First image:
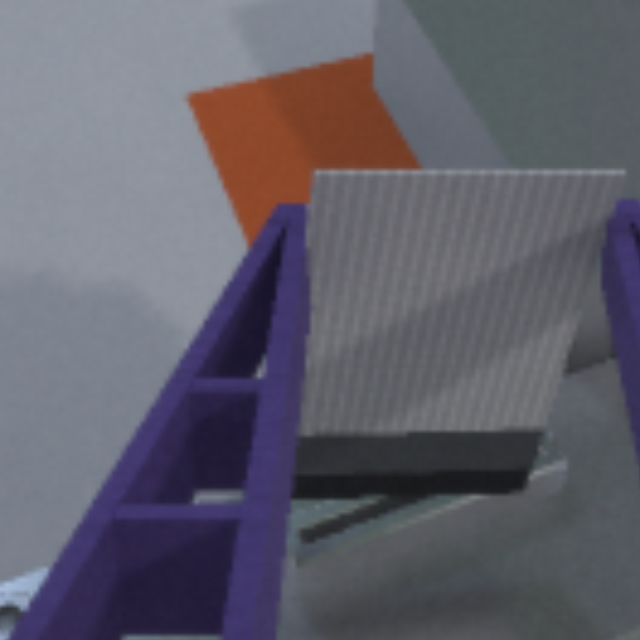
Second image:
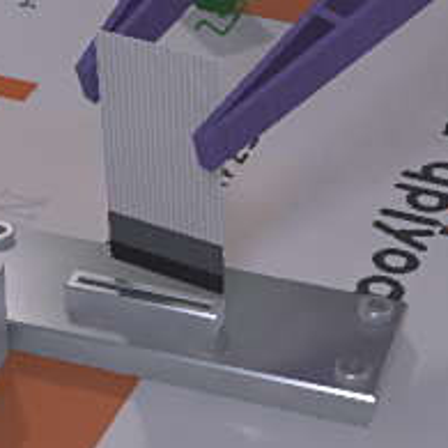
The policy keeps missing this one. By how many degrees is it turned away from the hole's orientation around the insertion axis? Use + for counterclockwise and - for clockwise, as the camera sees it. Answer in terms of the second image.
-18°
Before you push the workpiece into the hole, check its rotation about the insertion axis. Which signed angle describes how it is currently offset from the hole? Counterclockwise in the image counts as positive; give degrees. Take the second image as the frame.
-18°
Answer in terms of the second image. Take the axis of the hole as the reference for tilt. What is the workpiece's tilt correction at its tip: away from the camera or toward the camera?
The tip needs 2° away from the camera.
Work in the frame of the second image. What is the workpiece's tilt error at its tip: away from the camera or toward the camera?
The tip is off by 2° toward the camera.
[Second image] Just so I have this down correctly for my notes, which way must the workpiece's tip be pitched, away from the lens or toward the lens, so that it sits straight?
Away
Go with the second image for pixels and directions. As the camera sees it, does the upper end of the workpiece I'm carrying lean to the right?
No
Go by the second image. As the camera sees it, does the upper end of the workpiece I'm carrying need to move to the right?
Yes
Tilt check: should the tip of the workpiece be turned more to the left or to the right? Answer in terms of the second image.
left
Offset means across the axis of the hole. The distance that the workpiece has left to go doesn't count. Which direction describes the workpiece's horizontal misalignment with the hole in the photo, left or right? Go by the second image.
Right
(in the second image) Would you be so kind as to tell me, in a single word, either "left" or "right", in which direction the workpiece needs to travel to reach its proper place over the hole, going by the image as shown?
left
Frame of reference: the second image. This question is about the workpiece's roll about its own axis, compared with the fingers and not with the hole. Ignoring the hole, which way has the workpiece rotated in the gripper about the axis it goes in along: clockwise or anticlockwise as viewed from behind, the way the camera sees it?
anticlockwise
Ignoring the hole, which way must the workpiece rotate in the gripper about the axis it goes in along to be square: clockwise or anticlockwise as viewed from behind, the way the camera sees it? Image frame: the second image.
clockwise
